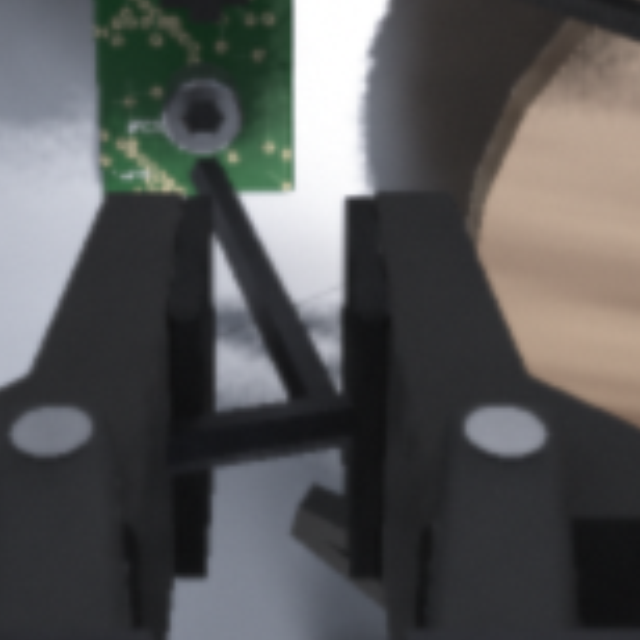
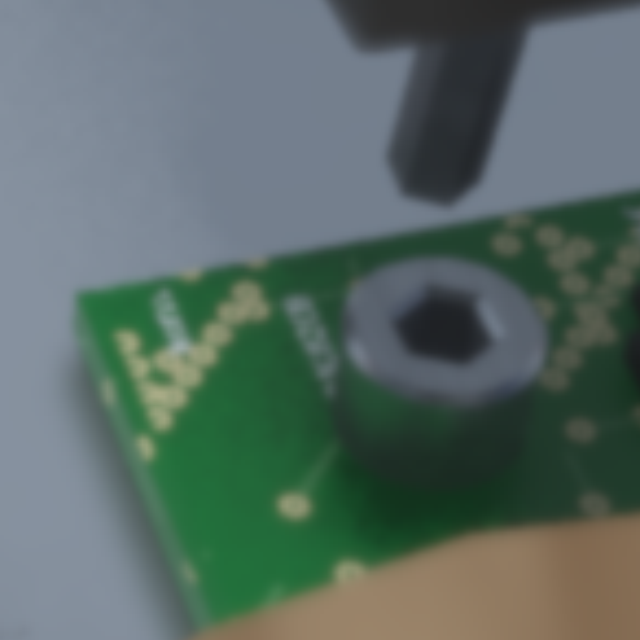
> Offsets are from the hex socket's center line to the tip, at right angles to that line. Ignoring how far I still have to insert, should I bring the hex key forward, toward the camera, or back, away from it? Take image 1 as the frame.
I should bring it forward.
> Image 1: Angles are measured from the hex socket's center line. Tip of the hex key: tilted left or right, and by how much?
Left by 10°
